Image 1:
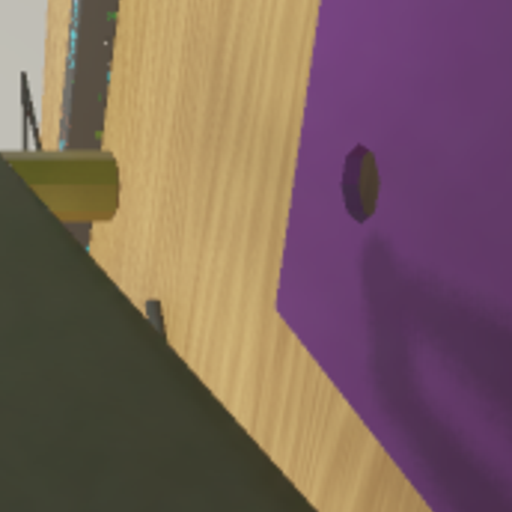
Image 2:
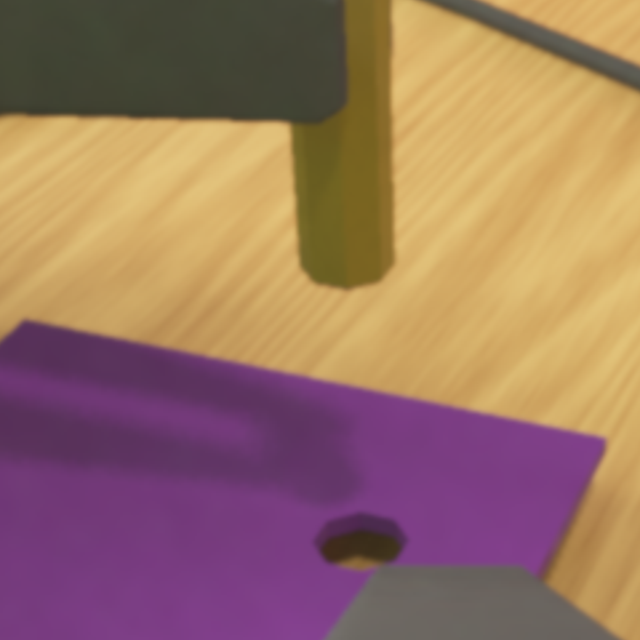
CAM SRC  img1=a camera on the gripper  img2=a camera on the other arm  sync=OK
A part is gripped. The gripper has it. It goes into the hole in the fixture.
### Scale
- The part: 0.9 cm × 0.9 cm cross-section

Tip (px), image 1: [113, 186]
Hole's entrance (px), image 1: [359, 183]
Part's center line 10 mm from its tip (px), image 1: [39, 186]
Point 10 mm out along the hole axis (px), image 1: [287, 183]
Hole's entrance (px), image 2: [360, 540]
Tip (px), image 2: [347, 269]
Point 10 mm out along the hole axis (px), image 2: [357, 468]
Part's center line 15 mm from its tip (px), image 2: [341, 121]
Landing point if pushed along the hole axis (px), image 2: [358, 539]
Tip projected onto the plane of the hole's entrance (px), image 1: [360, 185]
